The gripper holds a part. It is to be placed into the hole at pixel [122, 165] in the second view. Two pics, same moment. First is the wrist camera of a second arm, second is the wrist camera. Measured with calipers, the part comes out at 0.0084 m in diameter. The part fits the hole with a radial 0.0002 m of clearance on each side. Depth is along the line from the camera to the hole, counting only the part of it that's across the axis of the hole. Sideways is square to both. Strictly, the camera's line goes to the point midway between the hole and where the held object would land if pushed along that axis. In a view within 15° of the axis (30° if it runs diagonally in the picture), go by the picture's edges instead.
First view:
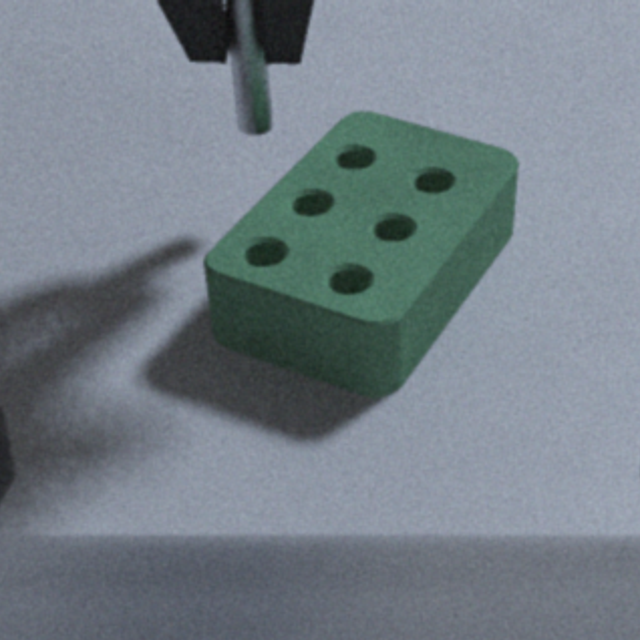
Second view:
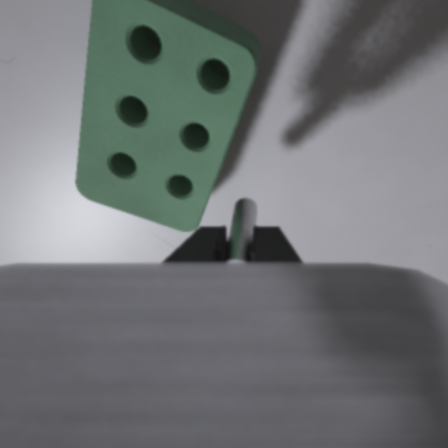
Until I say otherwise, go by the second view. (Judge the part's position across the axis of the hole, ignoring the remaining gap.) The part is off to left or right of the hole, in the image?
Right
